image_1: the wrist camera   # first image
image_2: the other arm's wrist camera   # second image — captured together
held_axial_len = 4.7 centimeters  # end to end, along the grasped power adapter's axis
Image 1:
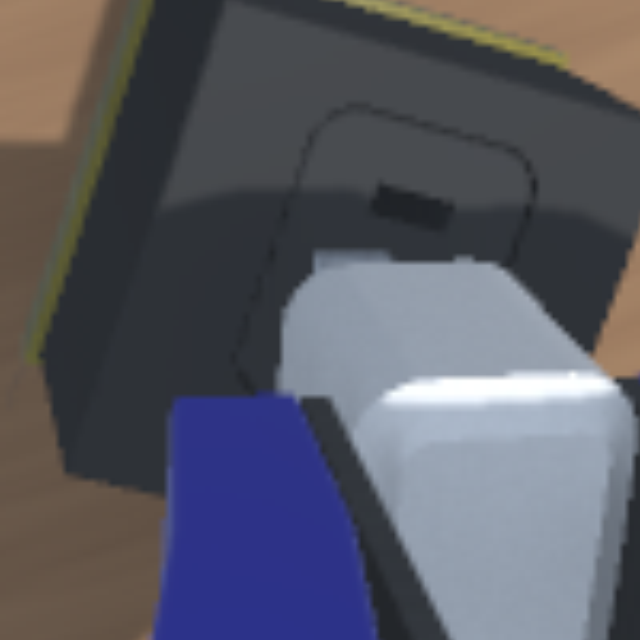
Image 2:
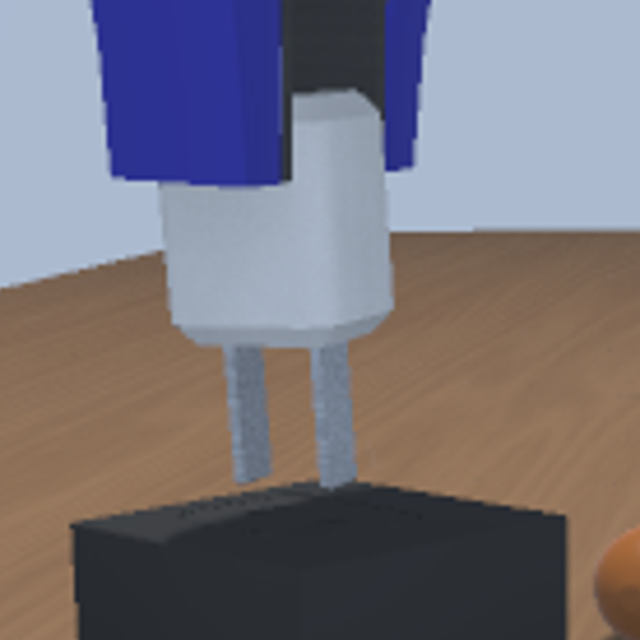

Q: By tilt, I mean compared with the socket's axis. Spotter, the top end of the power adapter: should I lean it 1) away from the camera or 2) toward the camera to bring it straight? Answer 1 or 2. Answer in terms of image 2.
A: 1

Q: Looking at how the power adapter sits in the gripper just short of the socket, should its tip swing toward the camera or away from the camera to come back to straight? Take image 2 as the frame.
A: Its tip should swing 2° toward the camera.

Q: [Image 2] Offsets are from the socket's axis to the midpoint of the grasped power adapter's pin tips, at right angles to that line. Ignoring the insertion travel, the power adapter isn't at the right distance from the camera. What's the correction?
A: Move it farther from the camera.

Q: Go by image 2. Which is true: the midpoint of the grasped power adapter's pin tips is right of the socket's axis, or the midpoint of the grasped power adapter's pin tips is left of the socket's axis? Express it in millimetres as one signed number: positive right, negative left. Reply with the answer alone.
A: -0.4

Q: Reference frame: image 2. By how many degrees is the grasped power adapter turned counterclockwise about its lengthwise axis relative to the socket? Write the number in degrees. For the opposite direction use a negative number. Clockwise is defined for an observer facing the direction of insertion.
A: 16

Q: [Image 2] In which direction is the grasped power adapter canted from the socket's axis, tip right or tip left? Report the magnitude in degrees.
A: right, 3 degrees

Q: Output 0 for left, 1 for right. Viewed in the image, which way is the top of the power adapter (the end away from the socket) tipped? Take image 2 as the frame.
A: 0

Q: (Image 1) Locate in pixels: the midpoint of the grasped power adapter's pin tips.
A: (343, 330)

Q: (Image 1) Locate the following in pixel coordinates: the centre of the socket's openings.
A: (388, 274)

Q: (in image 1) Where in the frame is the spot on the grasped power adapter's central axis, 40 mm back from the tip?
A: (463, 535)

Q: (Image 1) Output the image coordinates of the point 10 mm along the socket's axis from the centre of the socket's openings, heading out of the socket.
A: (420, 312)

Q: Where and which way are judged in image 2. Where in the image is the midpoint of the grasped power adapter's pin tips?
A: (296, 482)

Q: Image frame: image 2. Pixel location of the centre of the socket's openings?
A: (300, 515)

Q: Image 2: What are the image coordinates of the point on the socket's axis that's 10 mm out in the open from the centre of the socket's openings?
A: (297, 439)

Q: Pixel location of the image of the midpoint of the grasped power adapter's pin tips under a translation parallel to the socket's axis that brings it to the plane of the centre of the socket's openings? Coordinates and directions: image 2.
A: (297, 525)

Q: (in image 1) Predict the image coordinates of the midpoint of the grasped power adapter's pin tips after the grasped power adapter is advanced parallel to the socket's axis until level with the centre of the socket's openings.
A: (328, 309)
